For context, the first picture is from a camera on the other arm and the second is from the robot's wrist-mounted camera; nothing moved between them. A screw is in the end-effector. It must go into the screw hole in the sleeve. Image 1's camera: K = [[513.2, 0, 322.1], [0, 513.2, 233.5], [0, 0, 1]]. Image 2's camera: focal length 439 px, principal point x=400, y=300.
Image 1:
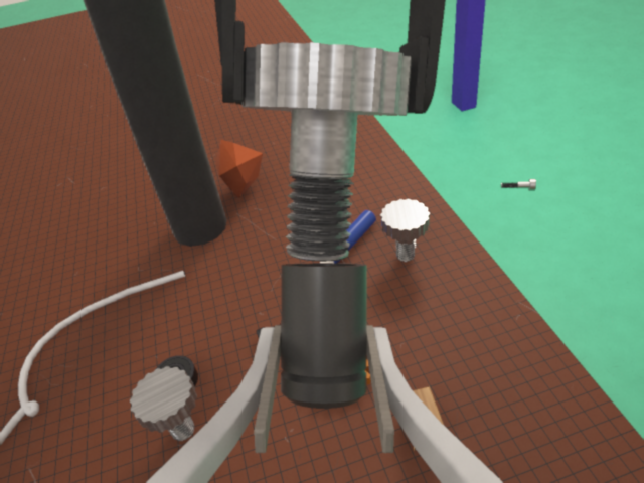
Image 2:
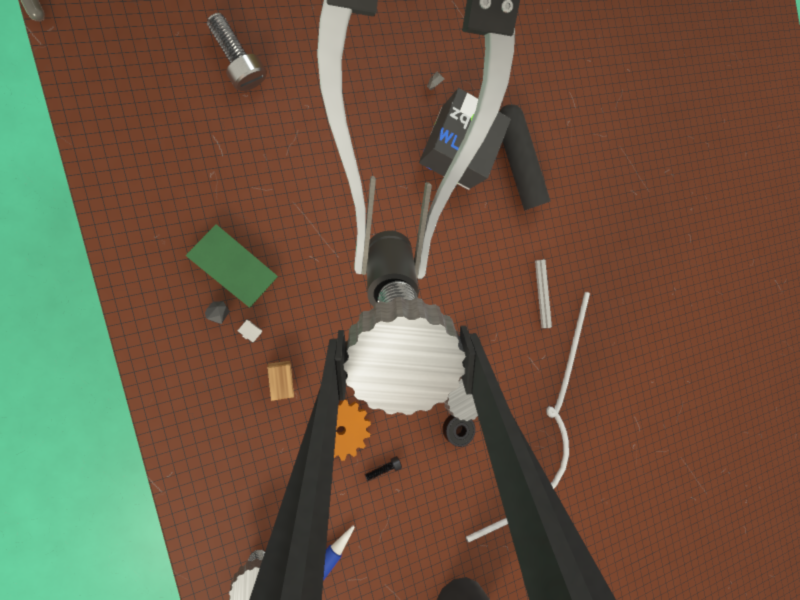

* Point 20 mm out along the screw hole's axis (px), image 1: x=323, y=184
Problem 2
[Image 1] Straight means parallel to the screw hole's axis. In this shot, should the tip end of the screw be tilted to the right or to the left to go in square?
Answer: It should be tilted to the right.
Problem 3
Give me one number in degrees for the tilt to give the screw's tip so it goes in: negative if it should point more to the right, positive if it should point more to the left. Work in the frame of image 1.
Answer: -2.9°
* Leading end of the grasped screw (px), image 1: x=317, y=253
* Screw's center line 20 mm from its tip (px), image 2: x=400, y=324
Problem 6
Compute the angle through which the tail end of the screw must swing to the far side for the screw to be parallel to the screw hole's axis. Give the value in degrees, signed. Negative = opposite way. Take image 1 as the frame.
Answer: 12.7
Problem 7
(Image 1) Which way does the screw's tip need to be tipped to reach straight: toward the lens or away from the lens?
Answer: Toward the lens, by 12.7°.
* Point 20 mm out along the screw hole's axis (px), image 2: x=396, y=328
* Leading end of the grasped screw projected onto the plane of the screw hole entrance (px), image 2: x=397, y=293
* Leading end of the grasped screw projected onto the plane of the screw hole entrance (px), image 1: x=317, y=264
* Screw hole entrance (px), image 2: x=393, y=293
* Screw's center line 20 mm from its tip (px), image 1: x=321, y=172
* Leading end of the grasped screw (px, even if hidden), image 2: x=397, y=297
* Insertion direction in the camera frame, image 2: [-0.07, -0.67, 0.74]
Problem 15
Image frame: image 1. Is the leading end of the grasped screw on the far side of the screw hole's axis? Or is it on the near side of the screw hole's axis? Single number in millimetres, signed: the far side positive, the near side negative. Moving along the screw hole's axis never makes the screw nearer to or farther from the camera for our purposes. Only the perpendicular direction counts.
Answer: 0
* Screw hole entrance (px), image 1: x=323, y=264
